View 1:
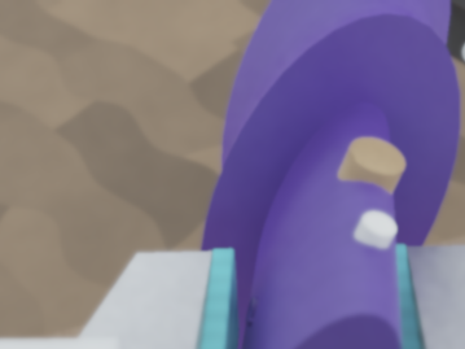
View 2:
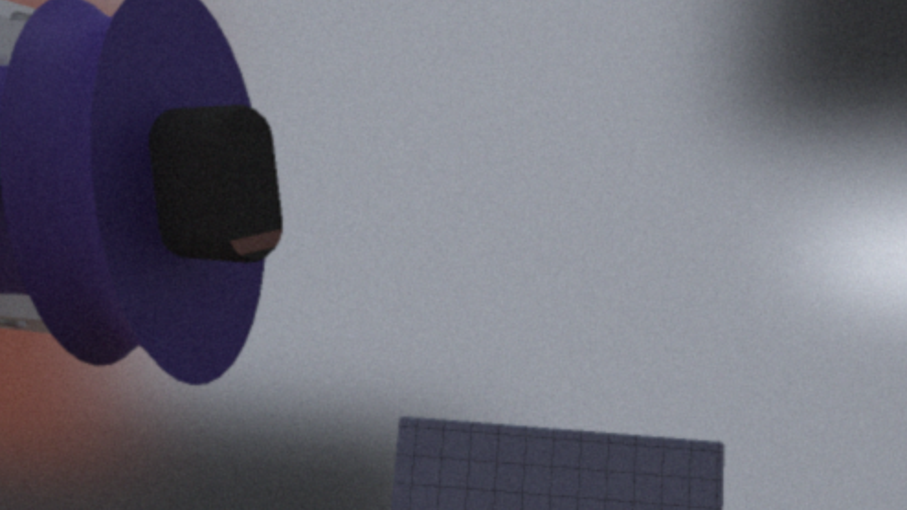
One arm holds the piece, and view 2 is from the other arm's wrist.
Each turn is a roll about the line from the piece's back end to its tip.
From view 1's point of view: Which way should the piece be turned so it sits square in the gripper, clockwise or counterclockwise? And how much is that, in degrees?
19° counterclockwise
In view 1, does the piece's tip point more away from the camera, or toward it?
Away
